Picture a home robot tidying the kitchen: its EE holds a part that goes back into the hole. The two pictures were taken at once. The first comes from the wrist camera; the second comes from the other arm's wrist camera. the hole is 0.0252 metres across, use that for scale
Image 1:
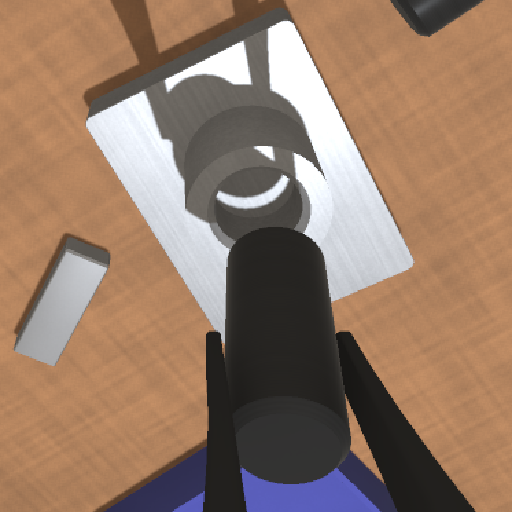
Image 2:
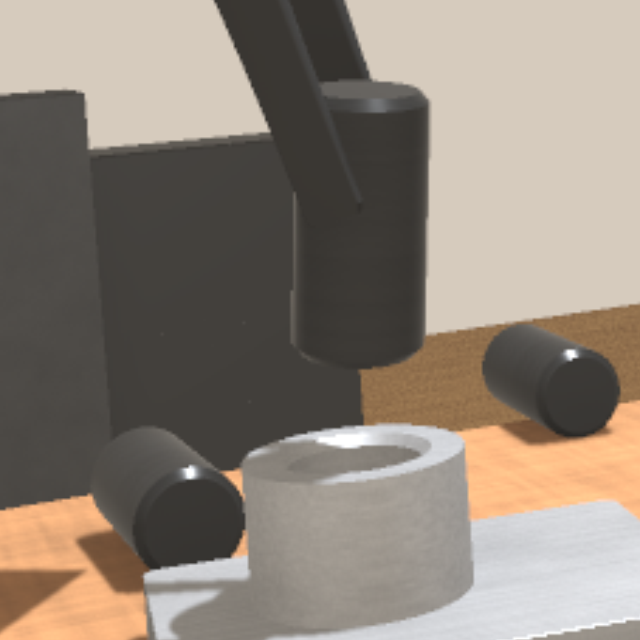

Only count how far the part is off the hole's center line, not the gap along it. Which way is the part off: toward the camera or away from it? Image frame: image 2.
Away from the camera, 1.4 mm.
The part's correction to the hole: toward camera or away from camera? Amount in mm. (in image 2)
Toward camera, 1.4 mm.
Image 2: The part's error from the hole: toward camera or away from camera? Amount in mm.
Away from camera, 1.4 mm.
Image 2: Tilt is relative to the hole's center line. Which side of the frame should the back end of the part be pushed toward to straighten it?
Left
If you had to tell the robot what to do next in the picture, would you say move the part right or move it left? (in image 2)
I'd say move it left.
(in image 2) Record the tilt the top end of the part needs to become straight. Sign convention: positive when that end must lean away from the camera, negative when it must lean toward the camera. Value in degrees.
7°
